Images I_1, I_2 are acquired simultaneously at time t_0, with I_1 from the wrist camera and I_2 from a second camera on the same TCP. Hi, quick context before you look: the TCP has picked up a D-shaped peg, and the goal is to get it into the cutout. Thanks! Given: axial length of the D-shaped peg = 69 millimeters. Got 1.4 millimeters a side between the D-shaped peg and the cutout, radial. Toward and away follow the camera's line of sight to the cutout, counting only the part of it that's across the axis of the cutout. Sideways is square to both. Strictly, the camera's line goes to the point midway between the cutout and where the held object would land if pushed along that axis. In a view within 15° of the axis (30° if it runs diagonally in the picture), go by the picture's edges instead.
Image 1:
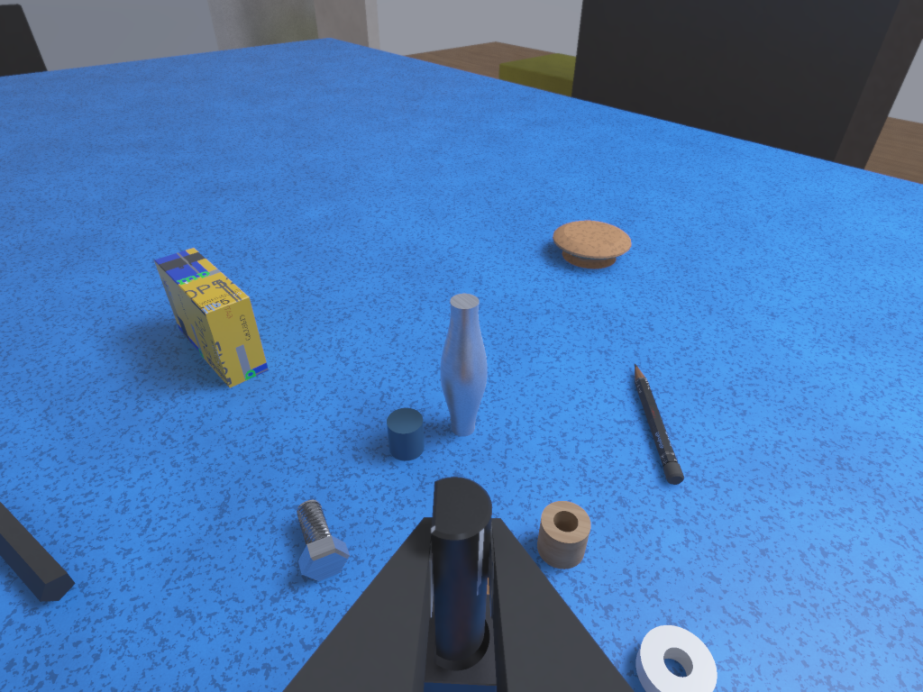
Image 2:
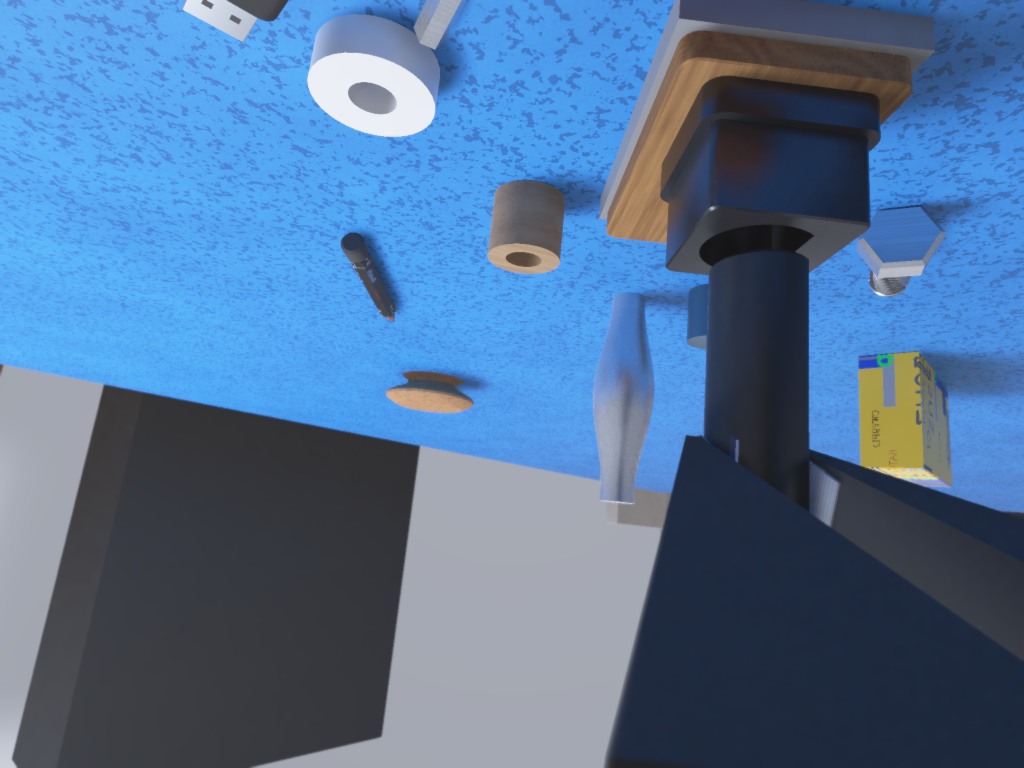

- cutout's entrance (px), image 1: [456, 635]
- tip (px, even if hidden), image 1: [454, 630]
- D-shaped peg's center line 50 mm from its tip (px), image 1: [454, 546]
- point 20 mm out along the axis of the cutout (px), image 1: [456, 605]
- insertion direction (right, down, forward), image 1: [-0.01, 0.80, 0.60]
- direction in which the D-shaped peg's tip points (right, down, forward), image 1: [-0.01, 0.80, 0.60]
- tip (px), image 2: [760, 268]
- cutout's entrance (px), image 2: [757, 250]
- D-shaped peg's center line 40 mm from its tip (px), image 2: [758, 463]
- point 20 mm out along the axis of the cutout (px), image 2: [755, 343]
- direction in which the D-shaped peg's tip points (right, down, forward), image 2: [0.10, -0.97, 0.21]
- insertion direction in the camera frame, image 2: [0.10, -0.97, 0.21]
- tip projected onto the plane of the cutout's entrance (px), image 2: [761, 250]
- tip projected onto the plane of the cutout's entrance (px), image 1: [454, 636]
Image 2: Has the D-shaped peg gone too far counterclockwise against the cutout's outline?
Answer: Yes
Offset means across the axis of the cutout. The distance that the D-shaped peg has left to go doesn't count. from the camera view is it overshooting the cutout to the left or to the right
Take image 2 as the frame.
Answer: to the right
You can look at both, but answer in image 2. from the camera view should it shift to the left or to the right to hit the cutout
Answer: to the left
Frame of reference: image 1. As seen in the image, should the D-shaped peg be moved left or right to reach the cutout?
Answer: Right
